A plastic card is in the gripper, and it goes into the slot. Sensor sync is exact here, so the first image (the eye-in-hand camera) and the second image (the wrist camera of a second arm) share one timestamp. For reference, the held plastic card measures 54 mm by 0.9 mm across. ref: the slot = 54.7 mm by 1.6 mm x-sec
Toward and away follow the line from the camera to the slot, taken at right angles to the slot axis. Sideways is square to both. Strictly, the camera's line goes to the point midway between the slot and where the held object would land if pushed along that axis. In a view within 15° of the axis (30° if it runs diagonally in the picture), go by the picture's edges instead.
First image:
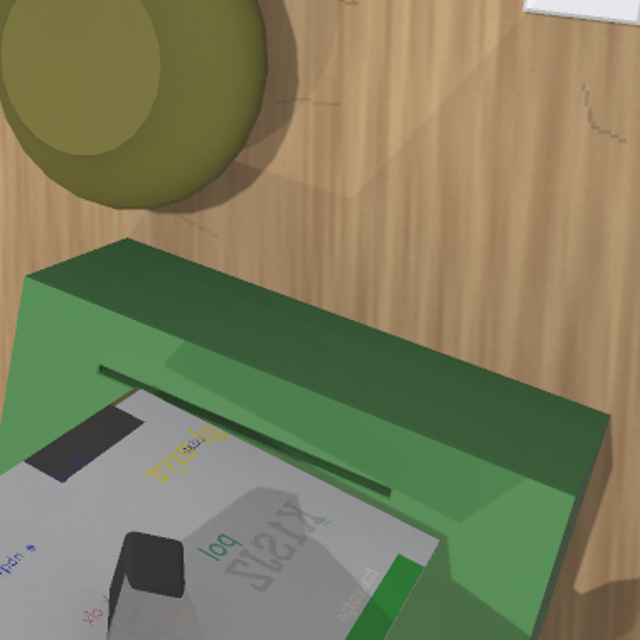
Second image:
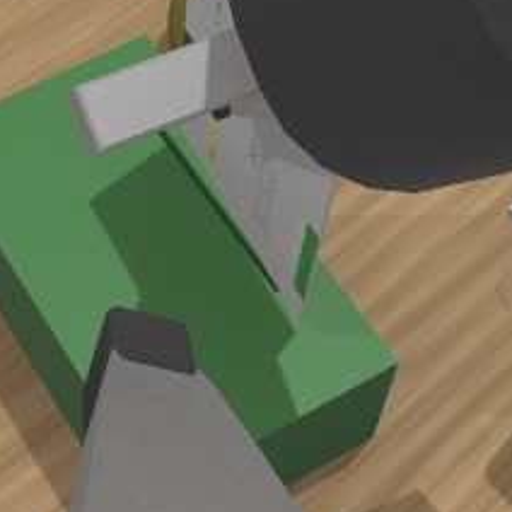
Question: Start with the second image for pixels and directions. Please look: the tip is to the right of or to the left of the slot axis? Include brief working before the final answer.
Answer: Tip at [237, 217], slot at [209, 195]
Gap along the axis ≈ 4.6 mm
Pushed straight in, it lands at [235, 229]
Its miss has a component of 29.9 px to the right
Scale that way ≈ 4.69 px/mm
Offset = 29.9 / 4.69 = 6.4 mm
Answer: right
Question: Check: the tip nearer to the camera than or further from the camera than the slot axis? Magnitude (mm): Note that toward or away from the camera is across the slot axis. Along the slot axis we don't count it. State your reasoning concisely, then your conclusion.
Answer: The second image: tip at [237, 217], slot at [209, 195]
The first image: tip at [279, 461], slot at [235, 428]
Let g be the gap along the axis, d the offset away from the second image's camera, and s the offset to the right in the second image
s ≈ 6.4 mm
In the second image it looks -4.1 mm out along the axis: 0.56 g + 0.83 d - 0.01 s = -4.1
In the first image it looks 8.3 mm across the axis (down is positive): -1.0 d + 0.06 s = 8.3
Solving: g = 4.5 mm, d = -7.9 mm
Answer: nearer, 7.9 mm
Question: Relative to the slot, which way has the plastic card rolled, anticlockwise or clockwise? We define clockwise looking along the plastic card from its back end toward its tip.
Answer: clockwise
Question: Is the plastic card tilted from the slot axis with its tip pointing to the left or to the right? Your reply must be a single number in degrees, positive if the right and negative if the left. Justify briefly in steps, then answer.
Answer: Tip at [237, 217]
30 mm back along its center line: [249, 136]
If it were straight, that would be at [247, 133]
The difference has a component of 2.4 px to the right
At about 5.21 px/mm, that's 2.4 / 5.21 = 0.5 mm
Its back end leans asin(0.5 / 30) = 1° that way, so its tip points to the left
Answer: -1
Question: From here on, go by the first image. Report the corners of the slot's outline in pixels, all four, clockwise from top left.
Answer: [102, 366], [386, 487], [383, 496], [101, 374]
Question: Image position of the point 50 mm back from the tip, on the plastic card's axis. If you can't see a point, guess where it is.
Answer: [122, 620]
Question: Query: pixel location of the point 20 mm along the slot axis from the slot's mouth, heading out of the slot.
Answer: [177, 473]
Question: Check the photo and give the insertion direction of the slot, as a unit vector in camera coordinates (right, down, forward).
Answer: [0.46, -0.15, 0.87]
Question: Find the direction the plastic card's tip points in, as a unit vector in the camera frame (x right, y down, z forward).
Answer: [0.44, -0.16, 0.89]
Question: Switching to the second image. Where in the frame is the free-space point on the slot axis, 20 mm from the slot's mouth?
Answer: [214, 141]
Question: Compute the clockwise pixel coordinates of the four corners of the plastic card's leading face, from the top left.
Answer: [180, 127], [183, 126], [298, 315], [294, 317]
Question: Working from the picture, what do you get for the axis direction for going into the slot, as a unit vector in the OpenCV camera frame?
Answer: [0.01, 0.56, 0.83]
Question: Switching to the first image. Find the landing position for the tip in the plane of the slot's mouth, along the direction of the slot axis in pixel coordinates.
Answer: [291, 450]
